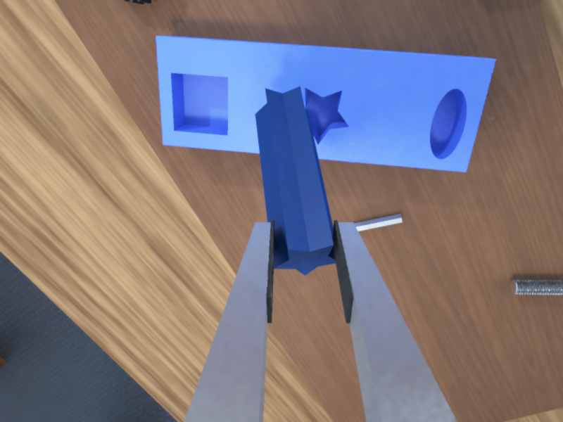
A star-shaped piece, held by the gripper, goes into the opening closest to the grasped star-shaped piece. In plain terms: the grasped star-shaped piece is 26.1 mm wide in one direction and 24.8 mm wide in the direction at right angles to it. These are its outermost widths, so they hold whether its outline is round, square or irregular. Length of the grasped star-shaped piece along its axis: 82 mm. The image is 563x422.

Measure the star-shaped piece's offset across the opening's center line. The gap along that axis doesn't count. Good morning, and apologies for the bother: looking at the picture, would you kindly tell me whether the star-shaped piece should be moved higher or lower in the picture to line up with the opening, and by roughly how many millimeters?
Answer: Lower, by 9.0 mm
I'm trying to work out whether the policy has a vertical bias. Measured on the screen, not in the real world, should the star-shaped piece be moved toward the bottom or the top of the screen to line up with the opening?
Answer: Bottom
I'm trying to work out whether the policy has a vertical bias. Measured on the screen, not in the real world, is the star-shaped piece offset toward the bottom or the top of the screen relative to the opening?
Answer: Top
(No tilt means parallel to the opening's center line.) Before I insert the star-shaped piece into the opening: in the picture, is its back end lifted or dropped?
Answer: Dropped
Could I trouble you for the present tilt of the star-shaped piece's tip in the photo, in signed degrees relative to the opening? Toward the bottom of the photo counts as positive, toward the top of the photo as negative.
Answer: -34°
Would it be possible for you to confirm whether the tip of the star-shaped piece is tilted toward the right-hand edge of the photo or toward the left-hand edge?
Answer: It is tilted toward the left-hand edge.
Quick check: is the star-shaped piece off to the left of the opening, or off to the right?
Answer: It's off to the left.
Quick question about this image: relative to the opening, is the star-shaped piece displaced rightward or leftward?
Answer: It's displaced leftward.
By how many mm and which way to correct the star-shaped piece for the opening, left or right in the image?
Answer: 18.0 mm right
